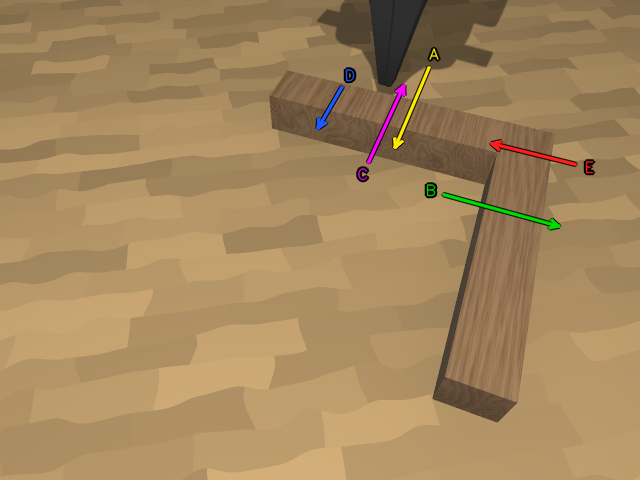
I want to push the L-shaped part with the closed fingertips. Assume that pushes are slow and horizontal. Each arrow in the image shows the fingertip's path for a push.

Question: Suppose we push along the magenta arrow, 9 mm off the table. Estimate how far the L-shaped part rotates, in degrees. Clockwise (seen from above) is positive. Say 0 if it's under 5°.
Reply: 25
